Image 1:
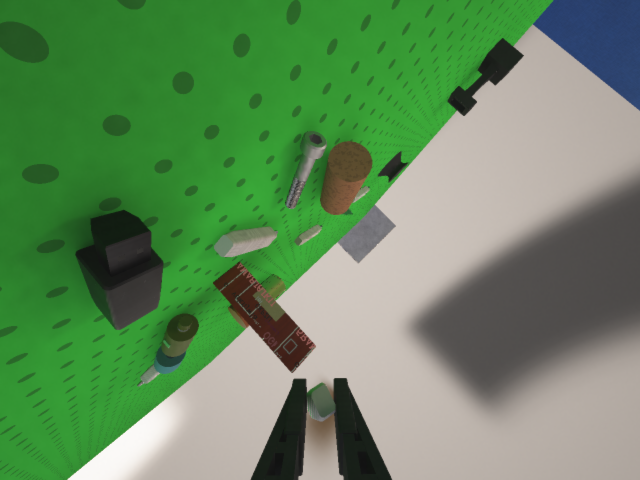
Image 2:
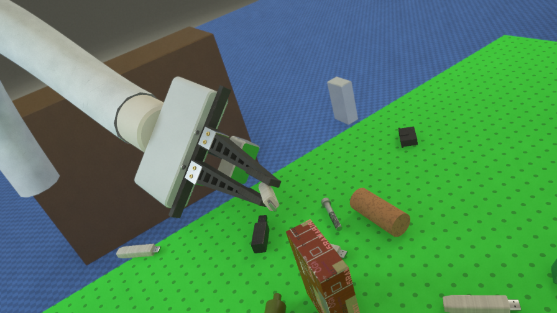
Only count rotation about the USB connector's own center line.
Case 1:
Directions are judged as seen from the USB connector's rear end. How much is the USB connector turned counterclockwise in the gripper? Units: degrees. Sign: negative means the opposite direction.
29

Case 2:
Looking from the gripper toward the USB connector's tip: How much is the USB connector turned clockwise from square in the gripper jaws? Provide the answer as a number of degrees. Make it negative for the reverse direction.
-29
